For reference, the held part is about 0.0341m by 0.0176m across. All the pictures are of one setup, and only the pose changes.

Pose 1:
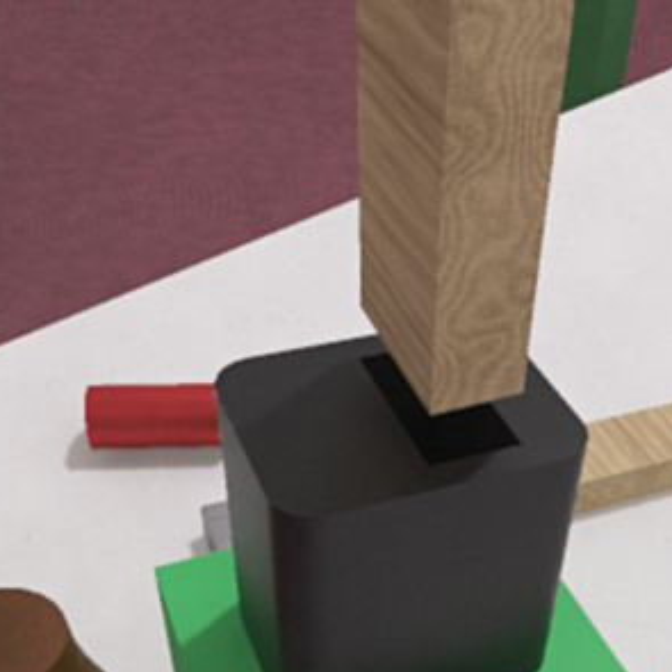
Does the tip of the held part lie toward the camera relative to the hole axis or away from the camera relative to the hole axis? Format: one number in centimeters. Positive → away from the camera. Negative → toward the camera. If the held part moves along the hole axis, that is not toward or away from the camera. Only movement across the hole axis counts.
+0.30

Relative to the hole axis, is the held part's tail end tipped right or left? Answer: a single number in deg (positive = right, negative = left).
-0.6

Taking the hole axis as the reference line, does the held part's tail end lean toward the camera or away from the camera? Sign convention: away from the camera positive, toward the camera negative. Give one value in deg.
-2.5

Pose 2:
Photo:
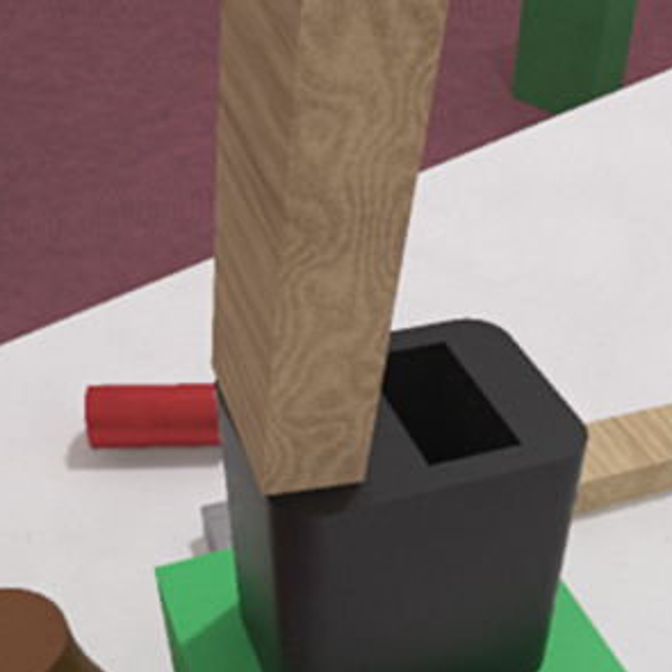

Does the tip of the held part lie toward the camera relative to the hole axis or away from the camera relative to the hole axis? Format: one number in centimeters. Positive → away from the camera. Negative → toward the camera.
-1.13

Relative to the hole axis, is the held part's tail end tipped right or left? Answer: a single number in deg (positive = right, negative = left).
+6.9

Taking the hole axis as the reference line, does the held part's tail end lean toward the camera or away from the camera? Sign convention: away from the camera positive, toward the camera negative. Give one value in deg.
-2.8

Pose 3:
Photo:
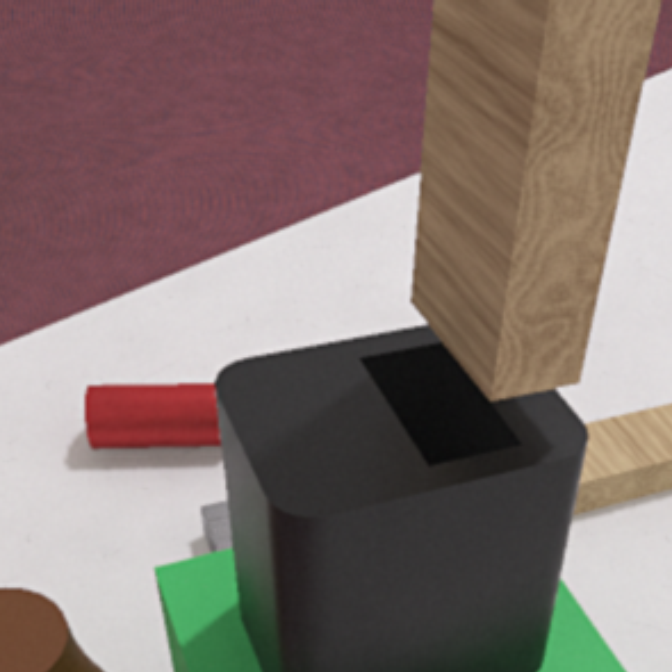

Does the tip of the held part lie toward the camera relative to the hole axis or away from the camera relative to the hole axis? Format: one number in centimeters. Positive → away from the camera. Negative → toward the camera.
+0.49

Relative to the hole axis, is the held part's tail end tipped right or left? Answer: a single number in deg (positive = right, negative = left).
+1.6

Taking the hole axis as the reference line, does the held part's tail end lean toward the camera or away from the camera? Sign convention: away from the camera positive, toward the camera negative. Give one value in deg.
+1.9
